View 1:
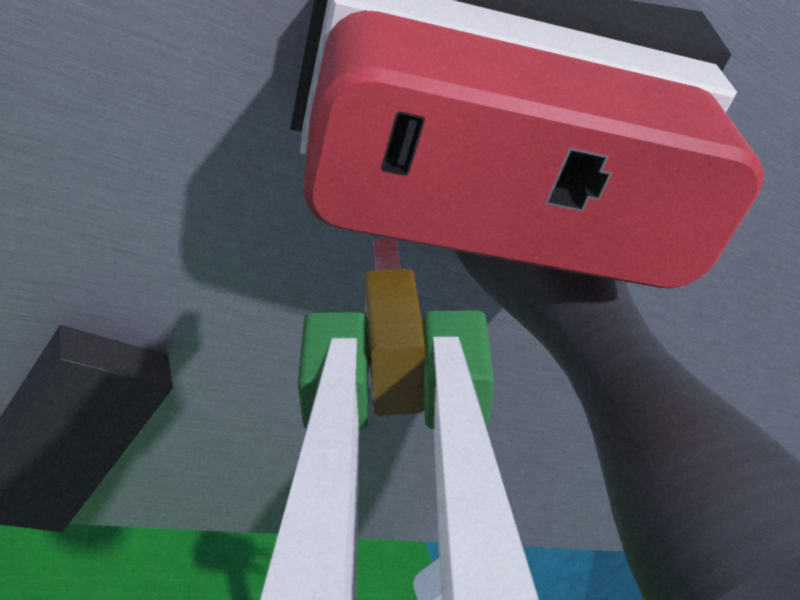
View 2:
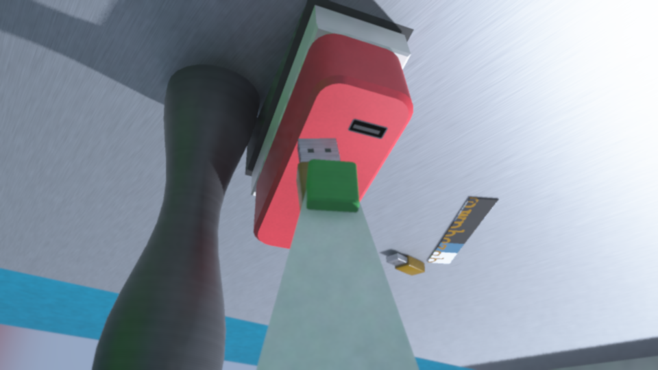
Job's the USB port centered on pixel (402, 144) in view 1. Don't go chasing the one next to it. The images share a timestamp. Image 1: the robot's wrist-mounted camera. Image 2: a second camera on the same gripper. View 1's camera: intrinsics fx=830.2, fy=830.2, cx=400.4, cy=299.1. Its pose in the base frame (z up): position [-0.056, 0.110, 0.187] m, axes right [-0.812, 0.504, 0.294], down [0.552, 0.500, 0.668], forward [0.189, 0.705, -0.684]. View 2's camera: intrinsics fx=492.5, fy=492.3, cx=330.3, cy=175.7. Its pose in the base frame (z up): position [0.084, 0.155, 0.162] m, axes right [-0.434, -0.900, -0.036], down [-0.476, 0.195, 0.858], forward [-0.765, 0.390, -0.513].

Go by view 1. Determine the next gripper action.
Tilt the grasped flash drive's tail end 3° to the left and 5° away from the viewer, pivoting on its leading end. Turn it 15° clockwise, as seen from its tail end. Move the grasped flash drive 4.6 mm to the right and 18.4 mm toward the viewer. Then push it straight in.
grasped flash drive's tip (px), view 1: [385, 265]
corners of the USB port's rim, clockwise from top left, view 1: [398, 113], [423, 118], [406, 174], [382, 169]
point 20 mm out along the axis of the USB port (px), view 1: [407, 204]
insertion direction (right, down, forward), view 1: [-0.04, -0.65, 0.76]
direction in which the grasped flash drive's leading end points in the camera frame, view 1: [-0.08, -0.58, 0.81]
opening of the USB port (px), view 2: [367, 129]
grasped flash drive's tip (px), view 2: [316, 143]
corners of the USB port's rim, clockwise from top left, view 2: [354, 119], [387, 128], [381, 138], [348, 129]
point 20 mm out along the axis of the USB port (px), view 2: [375, 169]
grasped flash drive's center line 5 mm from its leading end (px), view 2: [318, 154]
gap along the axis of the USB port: 13.0 mm
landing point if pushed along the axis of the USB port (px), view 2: [314, 117]
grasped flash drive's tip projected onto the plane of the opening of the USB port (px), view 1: [383, 225]

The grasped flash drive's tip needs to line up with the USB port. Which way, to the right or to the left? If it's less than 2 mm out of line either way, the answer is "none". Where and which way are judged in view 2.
right

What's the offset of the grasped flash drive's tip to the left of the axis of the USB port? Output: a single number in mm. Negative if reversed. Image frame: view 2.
17.2
